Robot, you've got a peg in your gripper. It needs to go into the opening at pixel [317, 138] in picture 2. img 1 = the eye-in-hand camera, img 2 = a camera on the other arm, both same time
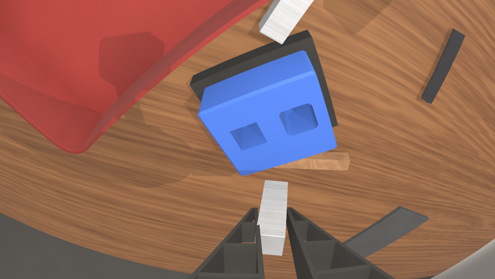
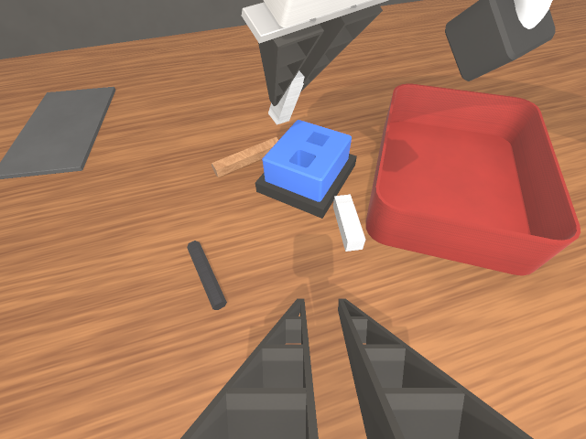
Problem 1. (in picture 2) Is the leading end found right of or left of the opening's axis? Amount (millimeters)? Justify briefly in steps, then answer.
Leading end at [278, 117], opening at [317, 138]
Gap along the axis ≈ 11.6 mm
Pushed straight in, it lands at [279, 127]
Its miss has a component of 38.6 px left
Scale that way ≈ 0.98 px/mm
Offset = 38.6 / 0.98 = 39.4 mm
Final answer: left, 39.4 mm

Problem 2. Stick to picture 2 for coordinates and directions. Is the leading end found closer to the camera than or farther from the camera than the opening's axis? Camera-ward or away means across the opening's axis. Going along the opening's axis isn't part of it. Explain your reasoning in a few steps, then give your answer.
Picture 2: leading end at [278, 117], opening at [317, 138]
Picture 1: leading end at [275, 190], opening at [248, 137]
Let g be the gap along the axis, d the offset away from picture 2's camera, and s the offset to the right in picture 2
s ≈ -39.2 mm
In picture 2 it looks 19.3 mm out along the axis: 0.79 g + 0.61 d + 0.05 s = 19.3
In picture 1 it looks 18.7 mm across the axis (right is positive): -0.62 d - 0.79 s = 18.7
Solving: g = 11.6 mm, d = 19.8 mm
Final answer: farther

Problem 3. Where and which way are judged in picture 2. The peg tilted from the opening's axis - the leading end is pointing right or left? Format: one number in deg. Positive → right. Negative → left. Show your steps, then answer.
Leading end at [278, 117]
30 mm back along its center line: [286, 93]
If it were straight, that would be at [276, 89]
The difference has a component of 10.1 px right
At about 1.08 px/mm, that's 10.1 / 1.08 = 9.4 mm
Its rear end leans asin(9.4 / 30) = 18° that way, so its leading end points left
Final answer: -18

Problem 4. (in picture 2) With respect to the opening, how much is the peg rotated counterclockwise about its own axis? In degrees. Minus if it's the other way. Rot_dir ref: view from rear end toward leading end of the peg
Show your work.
Across its leading end, its midline runs from [274, 111] to [282, 123]
Matched to the opening, that would run from [272, 113] to [285, 121]
So it's rolled about 24° clockwise
Final answer: -24

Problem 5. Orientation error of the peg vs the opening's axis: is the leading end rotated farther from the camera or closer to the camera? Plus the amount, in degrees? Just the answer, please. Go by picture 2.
farther, 10°

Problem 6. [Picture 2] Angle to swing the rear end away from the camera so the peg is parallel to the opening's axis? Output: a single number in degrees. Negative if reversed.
+10

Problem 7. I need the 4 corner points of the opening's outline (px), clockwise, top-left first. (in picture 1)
[229, 131], [256, 122], [267, 142], [241, 150]

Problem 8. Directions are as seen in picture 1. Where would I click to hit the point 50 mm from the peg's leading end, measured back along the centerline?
[269, 241]

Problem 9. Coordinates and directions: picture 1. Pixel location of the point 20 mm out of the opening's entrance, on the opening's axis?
[248, 160]

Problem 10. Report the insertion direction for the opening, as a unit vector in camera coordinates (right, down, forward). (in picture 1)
[0.00, -0.68, 0.73]

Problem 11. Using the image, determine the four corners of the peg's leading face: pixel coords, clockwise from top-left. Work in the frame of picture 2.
[268, 113], [280, 110], [289, 121], [276, 125]

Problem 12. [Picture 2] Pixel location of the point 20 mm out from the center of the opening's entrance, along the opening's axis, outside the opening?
[318, 121]

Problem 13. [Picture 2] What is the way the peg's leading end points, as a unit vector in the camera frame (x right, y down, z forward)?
[-0.30, 0.45, 0.84]

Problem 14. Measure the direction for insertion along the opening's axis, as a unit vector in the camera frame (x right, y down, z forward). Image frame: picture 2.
[0.02, 0.61, 0.79]

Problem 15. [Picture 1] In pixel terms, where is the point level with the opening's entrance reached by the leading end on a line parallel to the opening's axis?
[274, 177]

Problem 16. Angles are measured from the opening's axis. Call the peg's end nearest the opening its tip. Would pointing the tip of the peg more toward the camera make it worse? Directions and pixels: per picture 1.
No

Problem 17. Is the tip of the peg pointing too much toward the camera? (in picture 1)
No
